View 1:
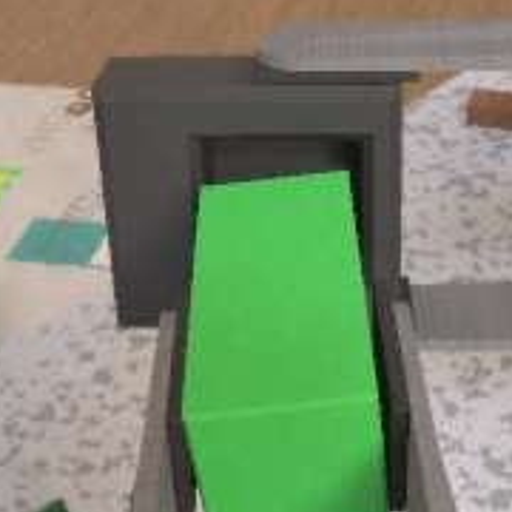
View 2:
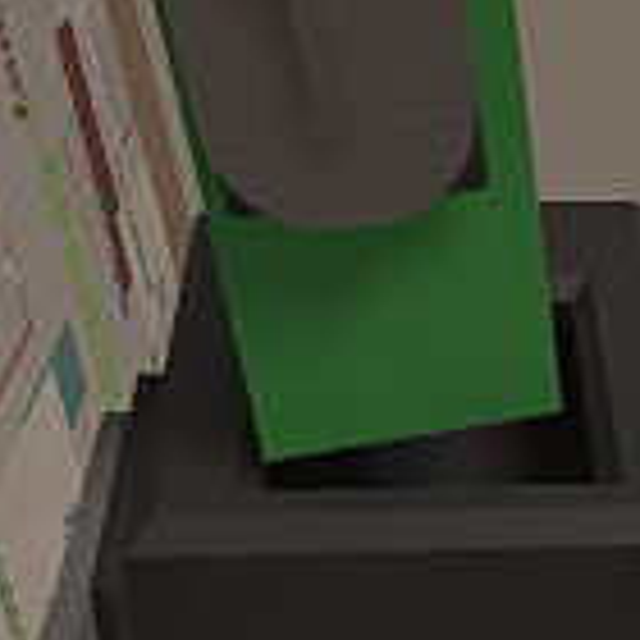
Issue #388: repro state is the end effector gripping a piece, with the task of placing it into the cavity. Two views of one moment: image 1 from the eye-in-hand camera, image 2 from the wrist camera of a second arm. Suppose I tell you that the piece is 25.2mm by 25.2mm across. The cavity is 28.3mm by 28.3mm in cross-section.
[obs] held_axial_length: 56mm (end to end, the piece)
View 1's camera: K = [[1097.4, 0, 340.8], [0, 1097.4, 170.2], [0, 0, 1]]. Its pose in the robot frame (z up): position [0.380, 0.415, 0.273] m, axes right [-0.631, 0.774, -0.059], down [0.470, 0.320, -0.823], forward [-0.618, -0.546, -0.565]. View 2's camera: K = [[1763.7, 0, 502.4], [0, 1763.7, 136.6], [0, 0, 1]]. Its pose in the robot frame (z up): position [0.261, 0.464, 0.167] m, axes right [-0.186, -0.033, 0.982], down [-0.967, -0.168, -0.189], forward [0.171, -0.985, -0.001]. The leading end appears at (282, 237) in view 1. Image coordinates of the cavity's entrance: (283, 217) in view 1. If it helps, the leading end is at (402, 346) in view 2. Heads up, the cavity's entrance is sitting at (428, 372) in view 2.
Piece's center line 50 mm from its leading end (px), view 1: (290, 442)
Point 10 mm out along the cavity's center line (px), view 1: (279, 244)
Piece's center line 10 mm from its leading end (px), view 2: (387, 258)
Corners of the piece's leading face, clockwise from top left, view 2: (268, 288), (515, 247), (554, 412), (274, 460)
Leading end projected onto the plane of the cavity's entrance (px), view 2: (403, 373)
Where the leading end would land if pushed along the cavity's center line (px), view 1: (284, 229)
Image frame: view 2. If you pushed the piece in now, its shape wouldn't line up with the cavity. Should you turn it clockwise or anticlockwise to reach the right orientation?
Turn it clockwise.
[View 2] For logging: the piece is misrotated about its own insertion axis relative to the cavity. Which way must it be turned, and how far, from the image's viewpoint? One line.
clockwise 4.7 degrees
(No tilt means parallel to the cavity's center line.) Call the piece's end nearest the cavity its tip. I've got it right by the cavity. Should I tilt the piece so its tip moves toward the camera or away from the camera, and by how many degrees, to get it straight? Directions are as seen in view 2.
Tip toward the camera, 4.7°
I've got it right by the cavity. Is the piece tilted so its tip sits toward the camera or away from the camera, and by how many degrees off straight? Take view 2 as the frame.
Tip away from the camera, 4.7°
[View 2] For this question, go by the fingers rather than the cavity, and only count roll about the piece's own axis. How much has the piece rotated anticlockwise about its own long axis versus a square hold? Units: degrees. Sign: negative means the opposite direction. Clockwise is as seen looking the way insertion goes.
5.2
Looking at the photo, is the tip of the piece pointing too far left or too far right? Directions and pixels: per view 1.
It's pointing too far left.
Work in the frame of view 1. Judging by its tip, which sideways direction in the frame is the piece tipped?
Left
